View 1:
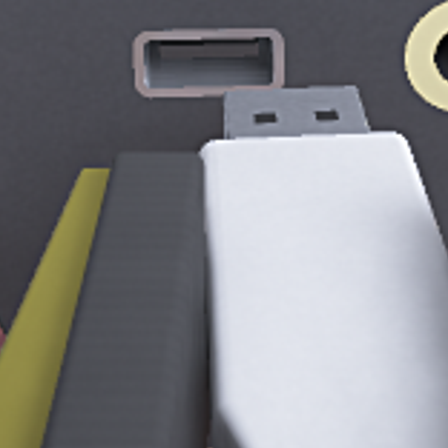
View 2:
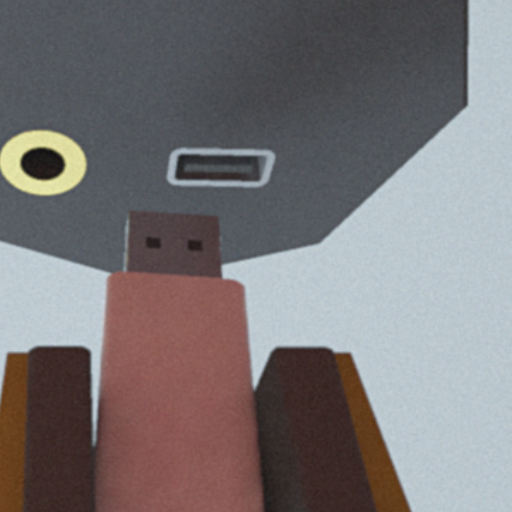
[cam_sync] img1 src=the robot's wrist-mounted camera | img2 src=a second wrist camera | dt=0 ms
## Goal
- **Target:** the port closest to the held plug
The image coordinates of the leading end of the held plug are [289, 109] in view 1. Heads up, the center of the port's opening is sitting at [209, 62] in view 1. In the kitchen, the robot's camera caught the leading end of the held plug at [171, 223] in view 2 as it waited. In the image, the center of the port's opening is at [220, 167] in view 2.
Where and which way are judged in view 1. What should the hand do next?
Swing the held plug's tail end 3° left, pivoting on its tip. Shift the held plug 7.4 mm left. Then push it straight in.
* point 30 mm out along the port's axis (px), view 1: [203, 233]
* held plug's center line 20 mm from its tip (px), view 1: [314, 232]
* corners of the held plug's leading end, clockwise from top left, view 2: [128, 208], [219, 214], [213, 237], [126, 231]
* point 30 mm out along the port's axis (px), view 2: [243, 344]
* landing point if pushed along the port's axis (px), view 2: [167, 167]
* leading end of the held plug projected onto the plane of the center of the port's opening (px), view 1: [284, 58]
